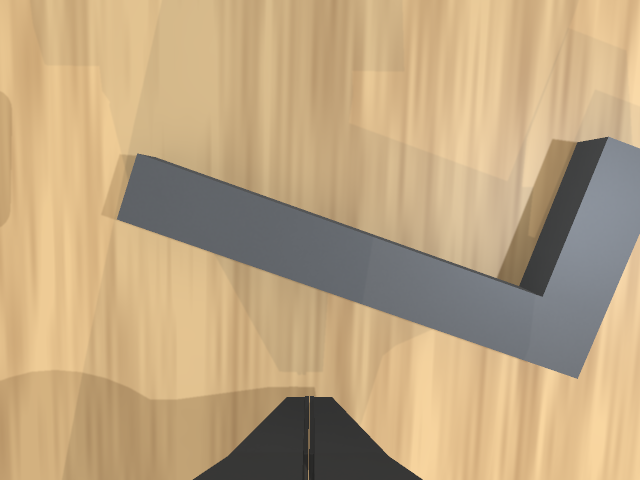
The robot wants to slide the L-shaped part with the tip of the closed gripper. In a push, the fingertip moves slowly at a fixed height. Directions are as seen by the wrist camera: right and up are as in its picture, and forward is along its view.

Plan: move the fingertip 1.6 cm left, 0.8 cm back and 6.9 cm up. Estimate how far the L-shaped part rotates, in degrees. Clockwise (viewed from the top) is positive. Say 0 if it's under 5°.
21

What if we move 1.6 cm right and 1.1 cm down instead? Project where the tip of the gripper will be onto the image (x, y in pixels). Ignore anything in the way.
(365, 445)

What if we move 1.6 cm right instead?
(365, 407)

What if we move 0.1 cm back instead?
(309, 409)
